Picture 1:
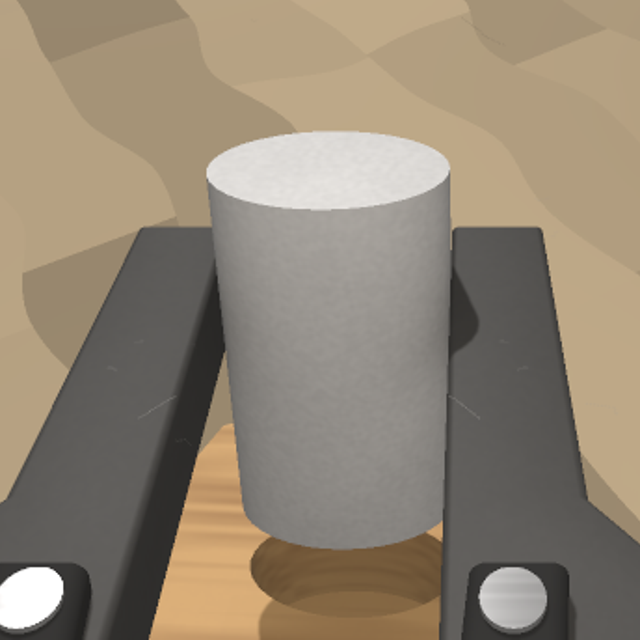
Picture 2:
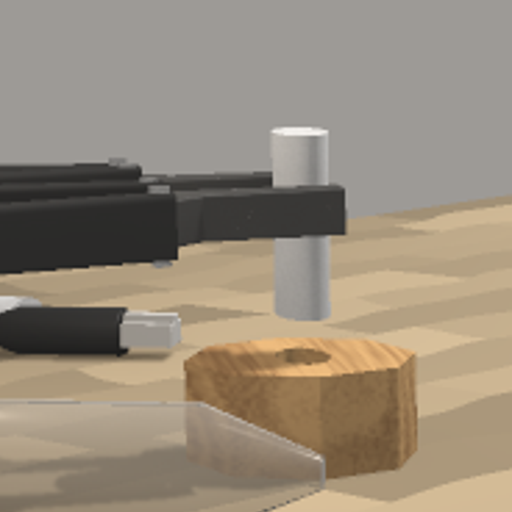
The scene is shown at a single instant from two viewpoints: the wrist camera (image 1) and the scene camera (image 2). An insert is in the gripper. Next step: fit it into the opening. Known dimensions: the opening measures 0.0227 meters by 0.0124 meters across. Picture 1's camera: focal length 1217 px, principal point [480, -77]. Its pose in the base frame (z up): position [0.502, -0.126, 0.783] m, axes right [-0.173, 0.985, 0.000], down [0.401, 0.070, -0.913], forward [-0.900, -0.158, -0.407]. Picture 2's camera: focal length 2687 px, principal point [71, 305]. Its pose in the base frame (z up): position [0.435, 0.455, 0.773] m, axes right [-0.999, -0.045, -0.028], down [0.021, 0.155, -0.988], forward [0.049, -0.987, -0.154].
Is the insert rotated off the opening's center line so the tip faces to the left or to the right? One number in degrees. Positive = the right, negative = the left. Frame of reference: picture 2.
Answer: 0
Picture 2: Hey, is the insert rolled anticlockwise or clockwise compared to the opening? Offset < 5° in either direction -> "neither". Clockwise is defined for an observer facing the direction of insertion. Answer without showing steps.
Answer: neither
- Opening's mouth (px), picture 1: [352, 565]
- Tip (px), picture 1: [348, 499]
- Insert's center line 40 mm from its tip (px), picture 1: [329, 187]
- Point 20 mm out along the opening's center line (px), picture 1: [344, 429]
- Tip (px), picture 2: [302, 313]
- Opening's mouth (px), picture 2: [302, 356]
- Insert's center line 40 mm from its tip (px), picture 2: [299, 140]
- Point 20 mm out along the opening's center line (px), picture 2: [301, 270]
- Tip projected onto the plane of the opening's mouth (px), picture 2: [303, 356]
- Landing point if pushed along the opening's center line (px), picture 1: [352, 564]
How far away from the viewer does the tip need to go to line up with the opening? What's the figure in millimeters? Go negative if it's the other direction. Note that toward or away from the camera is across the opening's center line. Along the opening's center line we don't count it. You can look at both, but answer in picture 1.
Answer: 0
